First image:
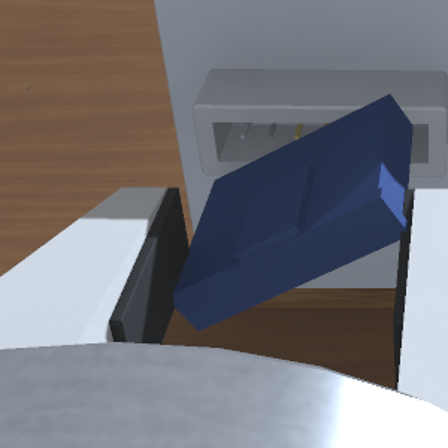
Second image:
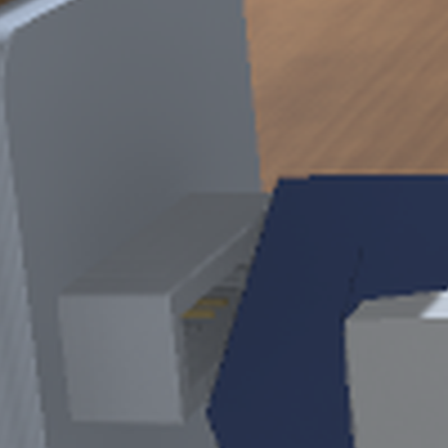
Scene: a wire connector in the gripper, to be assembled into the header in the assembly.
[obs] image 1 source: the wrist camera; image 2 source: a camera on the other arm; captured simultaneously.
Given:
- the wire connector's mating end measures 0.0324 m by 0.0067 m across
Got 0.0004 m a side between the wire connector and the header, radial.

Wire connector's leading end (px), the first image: (312, 152)
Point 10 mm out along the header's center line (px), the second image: (334, 302)
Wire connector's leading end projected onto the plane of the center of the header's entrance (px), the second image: (236, 313)
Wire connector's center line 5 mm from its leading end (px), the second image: (296, 313)
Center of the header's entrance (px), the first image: (322, 143)
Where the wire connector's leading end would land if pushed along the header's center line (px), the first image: (314, 147)
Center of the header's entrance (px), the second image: (240, 302)
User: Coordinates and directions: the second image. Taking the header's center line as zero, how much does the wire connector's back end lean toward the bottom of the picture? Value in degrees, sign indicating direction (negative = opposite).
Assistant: 0
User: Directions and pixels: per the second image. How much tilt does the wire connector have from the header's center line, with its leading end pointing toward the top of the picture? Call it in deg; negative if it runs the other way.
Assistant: 0
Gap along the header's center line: 1.4 mm
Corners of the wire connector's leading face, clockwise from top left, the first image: (215, 179), (390, 92), (413, 124), (240, 208)
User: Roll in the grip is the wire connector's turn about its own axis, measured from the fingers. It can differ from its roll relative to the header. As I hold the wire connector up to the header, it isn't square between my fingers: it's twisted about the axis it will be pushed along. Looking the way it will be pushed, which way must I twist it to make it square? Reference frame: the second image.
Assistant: Clockwise
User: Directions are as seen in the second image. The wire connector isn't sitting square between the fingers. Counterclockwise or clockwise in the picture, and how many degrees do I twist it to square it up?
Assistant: Clockwise, 30°
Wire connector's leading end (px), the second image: (249, 313)
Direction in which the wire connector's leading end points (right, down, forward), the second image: [-0.95, -0.01, 0.32]
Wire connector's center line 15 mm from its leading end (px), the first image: (298, 213)
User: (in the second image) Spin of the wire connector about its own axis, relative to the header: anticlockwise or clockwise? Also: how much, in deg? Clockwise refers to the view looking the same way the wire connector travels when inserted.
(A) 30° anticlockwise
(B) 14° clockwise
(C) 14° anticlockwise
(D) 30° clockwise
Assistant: A
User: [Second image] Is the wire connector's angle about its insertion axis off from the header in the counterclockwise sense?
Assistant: Yes.
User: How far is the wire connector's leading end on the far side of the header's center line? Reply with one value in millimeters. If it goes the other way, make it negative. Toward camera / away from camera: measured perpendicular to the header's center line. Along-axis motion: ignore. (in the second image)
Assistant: -1.1
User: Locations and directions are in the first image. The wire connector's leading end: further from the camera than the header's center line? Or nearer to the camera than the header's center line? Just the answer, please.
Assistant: Further
